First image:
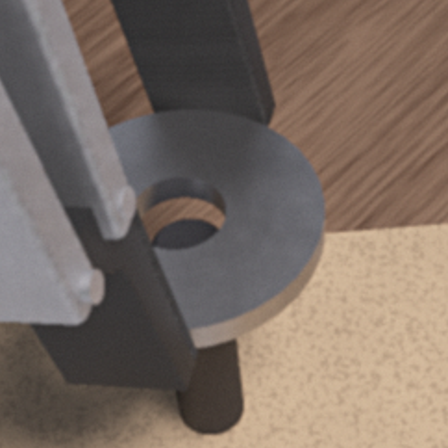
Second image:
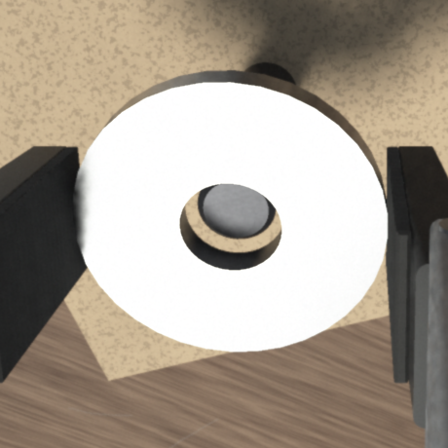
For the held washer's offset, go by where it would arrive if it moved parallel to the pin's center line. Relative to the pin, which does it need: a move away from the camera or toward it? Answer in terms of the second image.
away

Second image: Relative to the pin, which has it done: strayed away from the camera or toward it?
toward
